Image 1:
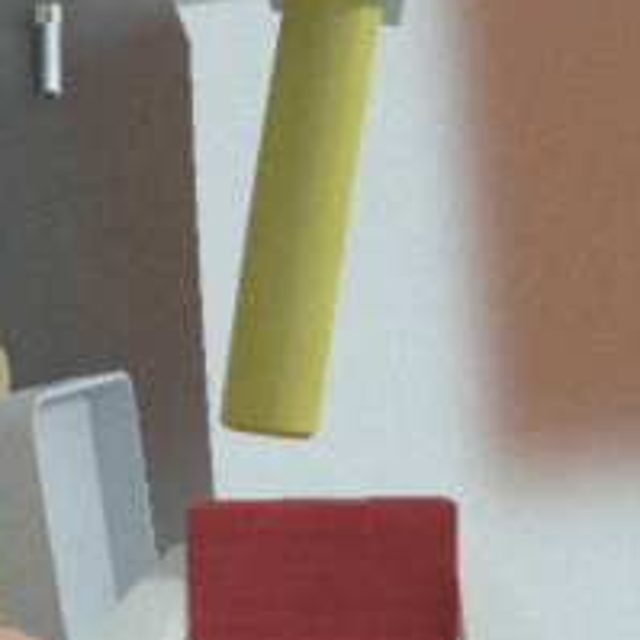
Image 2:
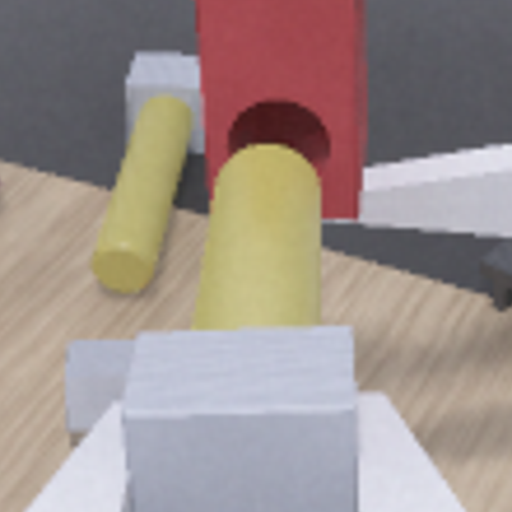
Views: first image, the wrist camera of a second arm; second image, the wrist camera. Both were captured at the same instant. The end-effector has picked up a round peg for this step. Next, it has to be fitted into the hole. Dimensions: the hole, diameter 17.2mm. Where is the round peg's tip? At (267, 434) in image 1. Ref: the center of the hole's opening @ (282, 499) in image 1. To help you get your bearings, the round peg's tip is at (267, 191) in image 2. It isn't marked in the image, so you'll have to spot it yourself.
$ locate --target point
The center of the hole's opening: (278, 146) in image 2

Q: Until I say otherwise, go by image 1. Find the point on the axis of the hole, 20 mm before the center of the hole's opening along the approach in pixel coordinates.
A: (281, 381)

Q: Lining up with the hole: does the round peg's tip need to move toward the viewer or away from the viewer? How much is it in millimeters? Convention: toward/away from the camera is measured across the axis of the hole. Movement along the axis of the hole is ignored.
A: 1 mm toward

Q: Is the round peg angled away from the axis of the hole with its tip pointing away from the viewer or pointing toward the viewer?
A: Away

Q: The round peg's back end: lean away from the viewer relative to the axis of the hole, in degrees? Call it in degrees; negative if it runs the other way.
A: -5

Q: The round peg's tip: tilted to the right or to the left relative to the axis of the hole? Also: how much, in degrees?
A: 9 degrees left

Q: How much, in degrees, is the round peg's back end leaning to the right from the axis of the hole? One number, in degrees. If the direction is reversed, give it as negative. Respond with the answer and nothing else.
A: 9

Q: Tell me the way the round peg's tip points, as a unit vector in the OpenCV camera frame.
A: [-0.14, 0.97, 0.17]

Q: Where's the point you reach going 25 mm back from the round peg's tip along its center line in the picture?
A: (288, 288)

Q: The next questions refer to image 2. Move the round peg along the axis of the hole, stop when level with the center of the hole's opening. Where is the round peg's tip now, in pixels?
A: (274, 159)

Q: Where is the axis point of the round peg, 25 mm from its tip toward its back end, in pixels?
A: (263, 249)

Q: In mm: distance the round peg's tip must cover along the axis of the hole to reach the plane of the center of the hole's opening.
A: 11 mm

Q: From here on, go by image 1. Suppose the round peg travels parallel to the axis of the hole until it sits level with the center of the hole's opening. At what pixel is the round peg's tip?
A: (268, 499)

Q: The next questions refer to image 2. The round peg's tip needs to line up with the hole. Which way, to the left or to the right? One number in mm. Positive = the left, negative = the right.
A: 0
